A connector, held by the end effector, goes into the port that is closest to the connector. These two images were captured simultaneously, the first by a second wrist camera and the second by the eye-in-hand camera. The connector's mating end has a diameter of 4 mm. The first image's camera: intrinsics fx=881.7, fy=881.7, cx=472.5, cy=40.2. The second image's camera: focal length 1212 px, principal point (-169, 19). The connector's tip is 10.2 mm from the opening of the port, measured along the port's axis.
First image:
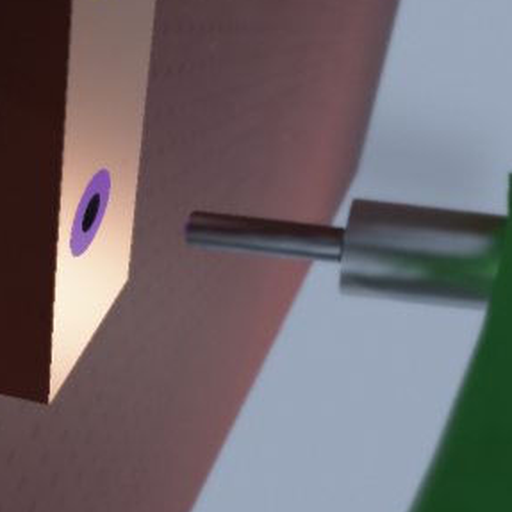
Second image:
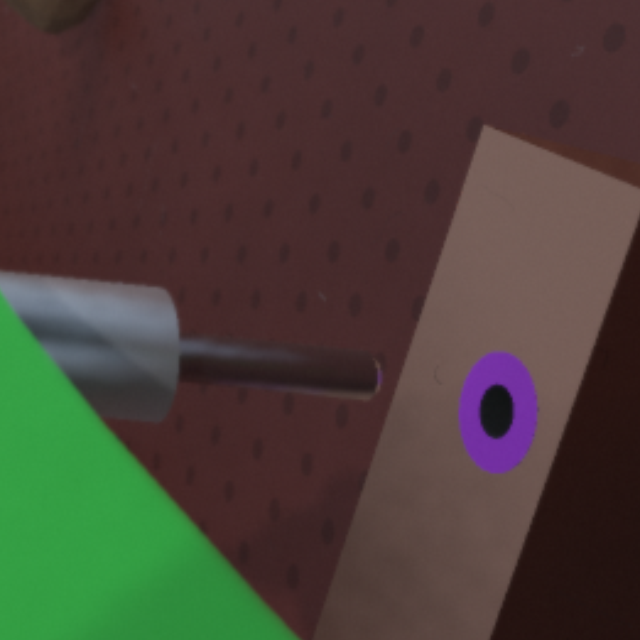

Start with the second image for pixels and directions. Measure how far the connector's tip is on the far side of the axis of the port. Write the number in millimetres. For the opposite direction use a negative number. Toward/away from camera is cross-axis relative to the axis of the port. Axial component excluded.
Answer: 1.2
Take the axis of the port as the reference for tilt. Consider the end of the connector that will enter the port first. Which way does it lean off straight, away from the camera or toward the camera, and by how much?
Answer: Toward the camera, 3°
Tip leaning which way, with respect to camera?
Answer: Toward the camera.
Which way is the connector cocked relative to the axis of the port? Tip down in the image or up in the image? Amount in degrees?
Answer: up, 7°
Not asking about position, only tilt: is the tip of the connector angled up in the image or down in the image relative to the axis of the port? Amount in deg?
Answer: up, 7°
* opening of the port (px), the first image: (90, 212)
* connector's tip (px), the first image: (186, 228)
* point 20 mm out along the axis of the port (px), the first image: (270, 254)
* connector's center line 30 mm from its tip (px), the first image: (454, 257)
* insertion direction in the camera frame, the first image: [-0.97, -0.24, -0.05]
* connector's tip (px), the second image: (372, 376)
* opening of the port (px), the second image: (496, 411)
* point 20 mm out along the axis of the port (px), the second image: (266, 358)
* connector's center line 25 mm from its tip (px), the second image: (73, 345)
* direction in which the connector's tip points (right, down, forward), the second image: [0.99, 0.11, 0.03]
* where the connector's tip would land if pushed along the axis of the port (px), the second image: (488, 402)
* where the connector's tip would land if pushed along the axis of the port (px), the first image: (95, 206)
